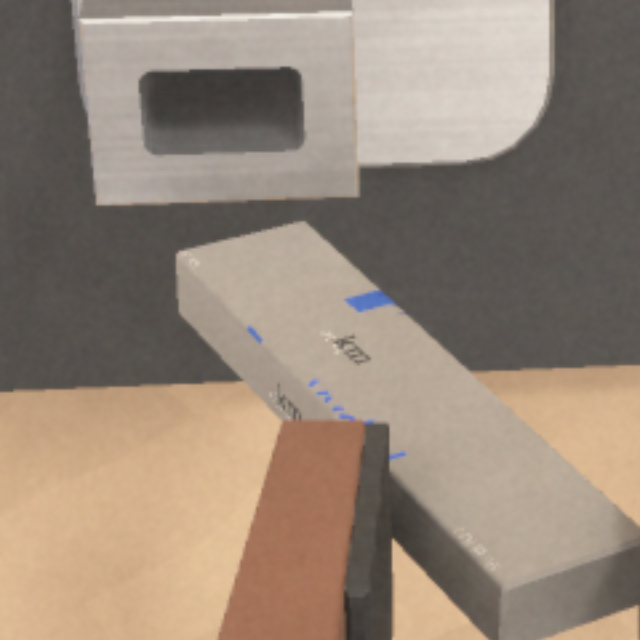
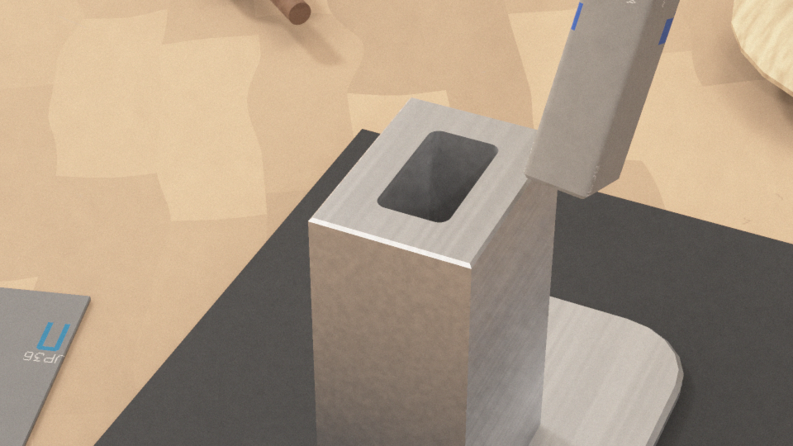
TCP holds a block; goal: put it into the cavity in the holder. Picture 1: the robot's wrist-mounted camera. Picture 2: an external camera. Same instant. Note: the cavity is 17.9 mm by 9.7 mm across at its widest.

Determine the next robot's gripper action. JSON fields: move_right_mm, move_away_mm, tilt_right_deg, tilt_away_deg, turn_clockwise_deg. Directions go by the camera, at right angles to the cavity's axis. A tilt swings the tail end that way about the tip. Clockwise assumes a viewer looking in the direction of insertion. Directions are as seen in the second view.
{"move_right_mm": -16.2, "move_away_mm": 4.8, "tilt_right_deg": -15, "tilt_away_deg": -22, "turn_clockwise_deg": 0}
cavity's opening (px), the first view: (222, 111)
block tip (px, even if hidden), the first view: (241, 266)
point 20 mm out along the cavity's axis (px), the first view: (221, 176)
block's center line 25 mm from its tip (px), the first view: (346, 369)
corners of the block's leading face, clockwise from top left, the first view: (177, 253), (302, 222), (303, 278), (180, 310)
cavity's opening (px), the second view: (438, 175)
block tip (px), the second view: (571, 179)
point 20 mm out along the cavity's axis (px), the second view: (441, 37)
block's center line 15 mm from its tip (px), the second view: (610, 60)
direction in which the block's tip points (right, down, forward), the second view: [-0.28, 0.92, 0.27]
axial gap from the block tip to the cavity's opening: 3.8 mm
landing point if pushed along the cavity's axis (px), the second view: (569, 204)
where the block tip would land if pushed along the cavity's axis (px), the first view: (241, 253)
